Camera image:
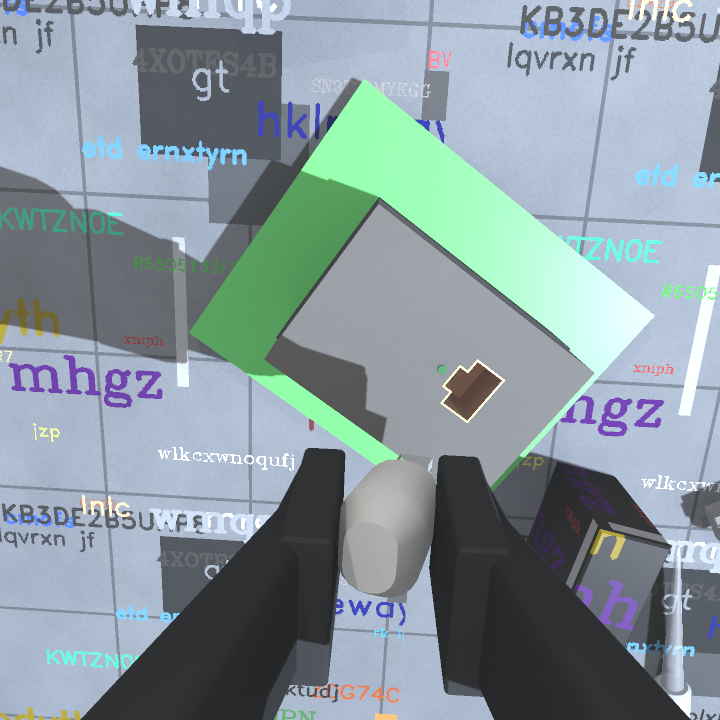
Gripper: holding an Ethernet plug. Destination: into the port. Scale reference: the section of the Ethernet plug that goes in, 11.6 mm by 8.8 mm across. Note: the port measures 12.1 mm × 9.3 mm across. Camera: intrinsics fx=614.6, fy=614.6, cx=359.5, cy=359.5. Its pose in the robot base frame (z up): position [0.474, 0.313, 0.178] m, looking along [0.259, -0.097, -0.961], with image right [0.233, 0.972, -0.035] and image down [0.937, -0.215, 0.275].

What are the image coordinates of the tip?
[414, 482]

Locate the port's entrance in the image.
[472, 391]

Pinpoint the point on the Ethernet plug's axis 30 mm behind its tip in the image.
[381, 537]

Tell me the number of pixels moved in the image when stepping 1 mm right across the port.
4.5

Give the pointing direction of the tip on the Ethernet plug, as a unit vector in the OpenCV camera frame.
[0.26, -0.10, 0.96]

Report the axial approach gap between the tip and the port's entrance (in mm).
15 mm

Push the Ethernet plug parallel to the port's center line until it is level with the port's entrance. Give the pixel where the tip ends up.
[411, 452]

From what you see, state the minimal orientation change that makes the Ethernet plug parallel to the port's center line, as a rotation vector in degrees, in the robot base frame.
[-11, 12, 0]

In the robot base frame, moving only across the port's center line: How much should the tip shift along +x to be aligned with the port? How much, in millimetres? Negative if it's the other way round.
-12

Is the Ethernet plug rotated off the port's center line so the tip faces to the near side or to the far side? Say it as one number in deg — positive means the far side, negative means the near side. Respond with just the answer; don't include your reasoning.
13

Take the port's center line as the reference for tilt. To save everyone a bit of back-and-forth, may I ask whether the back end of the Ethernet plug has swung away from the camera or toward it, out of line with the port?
Toward

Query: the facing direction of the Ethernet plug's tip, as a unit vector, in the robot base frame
[0.21, 0.18, -0.96]

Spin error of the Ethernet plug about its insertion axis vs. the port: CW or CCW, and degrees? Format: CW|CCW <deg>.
CCW 34

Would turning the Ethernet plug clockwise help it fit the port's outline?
Yes.

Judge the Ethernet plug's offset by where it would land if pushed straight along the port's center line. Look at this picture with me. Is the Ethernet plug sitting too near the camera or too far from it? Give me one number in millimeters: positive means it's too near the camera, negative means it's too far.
-11 mm

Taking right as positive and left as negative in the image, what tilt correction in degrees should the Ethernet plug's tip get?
-10°

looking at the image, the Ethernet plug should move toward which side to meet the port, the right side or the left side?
the right side

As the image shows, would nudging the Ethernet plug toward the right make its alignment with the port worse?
No
